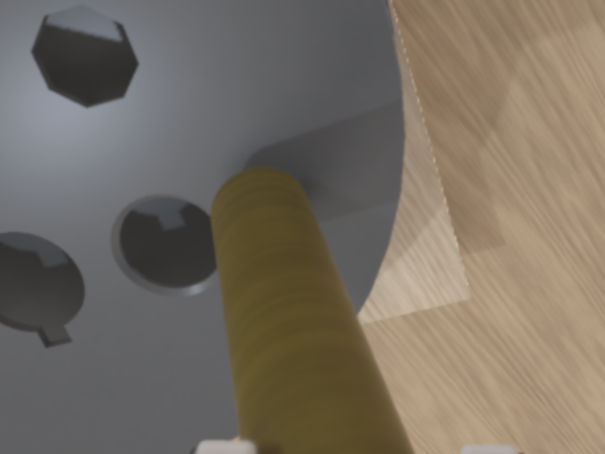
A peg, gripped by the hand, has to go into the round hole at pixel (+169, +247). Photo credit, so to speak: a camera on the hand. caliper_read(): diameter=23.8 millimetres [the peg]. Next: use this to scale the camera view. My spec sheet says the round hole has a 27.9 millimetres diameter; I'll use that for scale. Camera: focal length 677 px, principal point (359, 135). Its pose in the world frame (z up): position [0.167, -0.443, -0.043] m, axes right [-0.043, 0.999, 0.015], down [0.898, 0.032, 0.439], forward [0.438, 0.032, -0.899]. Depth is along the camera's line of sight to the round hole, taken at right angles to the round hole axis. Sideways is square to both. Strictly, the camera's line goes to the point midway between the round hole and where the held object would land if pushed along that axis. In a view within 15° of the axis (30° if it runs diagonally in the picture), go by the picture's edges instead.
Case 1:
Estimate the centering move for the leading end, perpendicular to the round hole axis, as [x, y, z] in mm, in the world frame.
[15.9, -25.1, 0.6]
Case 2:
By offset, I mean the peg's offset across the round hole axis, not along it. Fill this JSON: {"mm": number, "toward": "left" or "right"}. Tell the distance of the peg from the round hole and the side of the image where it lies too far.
{"mm": 17.5, "toward": "right"}
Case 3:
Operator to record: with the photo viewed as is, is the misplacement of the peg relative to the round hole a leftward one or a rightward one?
Rightward
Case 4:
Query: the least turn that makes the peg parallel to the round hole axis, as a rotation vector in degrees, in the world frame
[15, 0, 1]
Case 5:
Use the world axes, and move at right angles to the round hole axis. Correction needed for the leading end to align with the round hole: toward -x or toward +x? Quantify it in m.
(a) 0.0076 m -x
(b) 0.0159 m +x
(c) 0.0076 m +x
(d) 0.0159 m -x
b
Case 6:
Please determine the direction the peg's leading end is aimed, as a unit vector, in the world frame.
[0.07, -0.24, -0.97]
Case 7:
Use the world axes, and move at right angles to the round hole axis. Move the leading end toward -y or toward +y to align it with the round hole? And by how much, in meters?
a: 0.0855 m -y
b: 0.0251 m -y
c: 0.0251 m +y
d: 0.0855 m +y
b
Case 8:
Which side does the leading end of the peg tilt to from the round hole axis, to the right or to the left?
Left
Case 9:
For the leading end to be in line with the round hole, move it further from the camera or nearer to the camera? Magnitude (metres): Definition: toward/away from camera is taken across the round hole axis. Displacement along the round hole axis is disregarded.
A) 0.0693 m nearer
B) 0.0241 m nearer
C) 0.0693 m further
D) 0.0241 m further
D
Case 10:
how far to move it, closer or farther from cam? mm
farther, 24.1 mm
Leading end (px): (259, 211)
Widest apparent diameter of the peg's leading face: 98 px
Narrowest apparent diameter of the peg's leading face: 84 px
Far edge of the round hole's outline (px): (153, 287)
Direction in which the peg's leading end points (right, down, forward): [-0.26, -0.37, 0.89]
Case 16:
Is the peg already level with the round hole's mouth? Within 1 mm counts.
No
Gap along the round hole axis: 0.0077 m
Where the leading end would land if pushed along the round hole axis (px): (264, 197)
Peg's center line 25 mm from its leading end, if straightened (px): (242, 267)
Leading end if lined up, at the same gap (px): (161, 262)
